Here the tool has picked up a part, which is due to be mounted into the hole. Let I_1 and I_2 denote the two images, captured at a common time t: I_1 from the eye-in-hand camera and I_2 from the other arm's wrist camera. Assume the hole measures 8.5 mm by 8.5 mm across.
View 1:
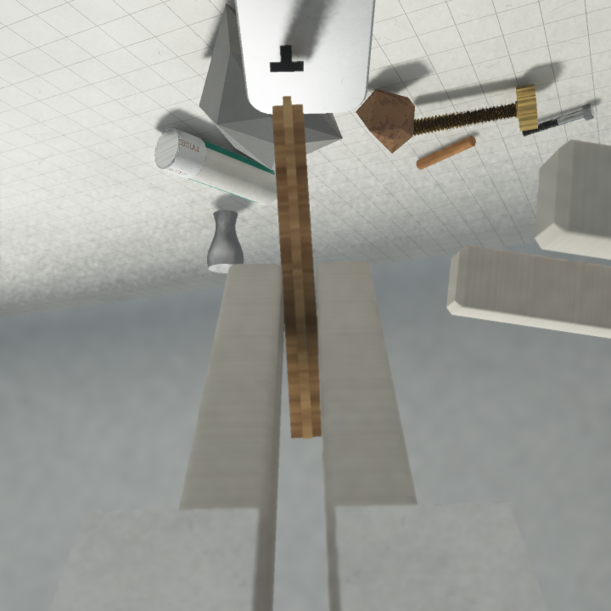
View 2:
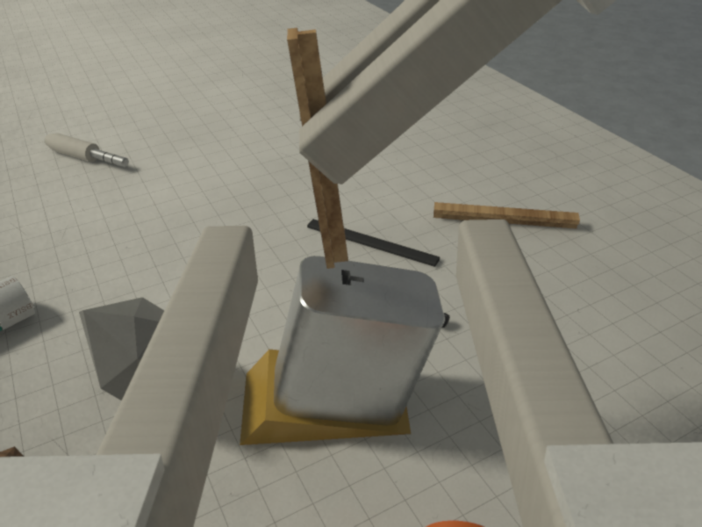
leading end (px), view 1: [287, 102]
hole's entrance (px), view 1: [286, 58]
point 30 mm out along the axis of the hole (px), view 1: [286, 155]
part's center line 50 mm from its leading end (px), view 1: [299, 300]
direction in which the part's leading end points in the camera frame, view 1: [-0.06, -0.99, 0.13]
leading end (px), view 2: [337, 260]
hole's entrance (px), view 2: [352, 278]
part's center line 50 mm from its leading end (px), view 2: [318, 137]
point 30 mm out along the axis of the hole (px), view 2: [373, 211]
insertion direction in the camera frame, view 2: [-0.24, 0.77, 0.59]
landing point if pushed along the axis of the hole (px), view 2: [333, 275]
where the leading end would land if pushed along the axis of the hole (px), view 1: [287, 81]
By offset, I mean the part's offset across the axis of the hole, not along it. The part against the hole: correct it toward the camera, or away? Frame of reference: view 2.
away
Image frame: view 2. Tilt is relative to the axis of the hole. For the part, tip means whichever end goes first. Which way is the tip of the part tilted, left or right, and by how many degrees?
Right, 19 degrees
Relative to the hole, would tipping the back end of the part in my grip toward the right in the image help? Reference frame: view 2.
Yes
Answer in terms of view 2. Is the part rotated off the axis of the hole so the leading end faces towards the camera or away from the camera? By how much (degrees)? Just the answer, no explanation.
away, 7°
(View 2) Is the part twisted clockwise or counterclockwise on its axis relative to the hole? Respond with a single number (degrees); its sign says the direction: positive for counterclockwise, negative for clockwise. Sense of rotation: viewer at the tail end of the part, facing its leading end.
0
